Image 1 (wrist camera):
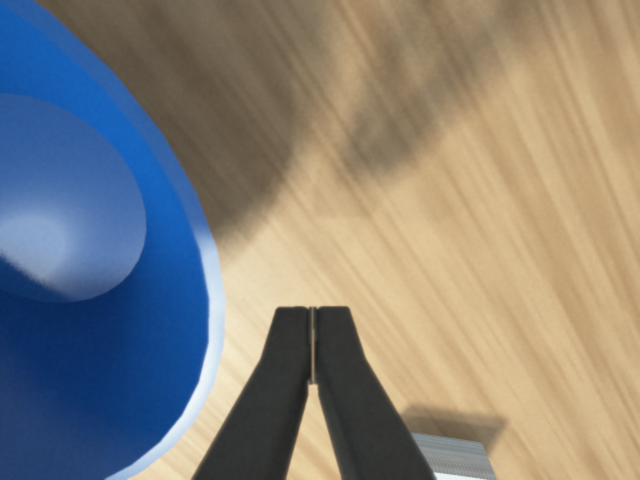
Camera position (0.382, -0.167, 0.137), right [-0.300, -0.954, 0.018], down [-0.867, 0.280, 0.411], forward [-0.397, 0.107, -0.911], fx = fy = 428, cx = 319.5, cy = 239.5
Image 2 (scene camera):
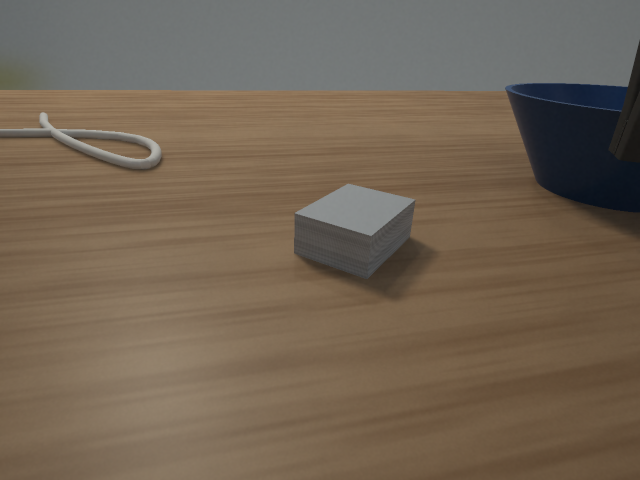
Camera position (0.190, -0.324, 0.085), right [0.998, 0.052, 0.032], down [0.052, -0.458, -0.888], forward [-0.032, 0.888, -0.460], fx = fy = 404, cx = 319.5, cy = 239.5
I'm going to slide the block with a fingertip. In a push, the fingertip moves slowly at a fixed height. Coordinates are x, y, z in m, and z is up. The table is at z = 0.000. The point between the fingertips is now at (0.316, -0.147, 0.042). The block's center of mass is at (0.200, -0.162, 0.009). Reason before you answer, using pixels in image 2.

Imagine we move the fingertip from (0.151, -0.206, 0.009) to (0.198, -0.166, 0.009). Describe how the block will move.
Center of mass: (356, 225)
Path: (218, 272) to (350, 229)
Looking along the push, its line passes 0.001 m right of the center of mass.
That leaves almost no lever to turn it.
Answer: It slides along with almost no turn.
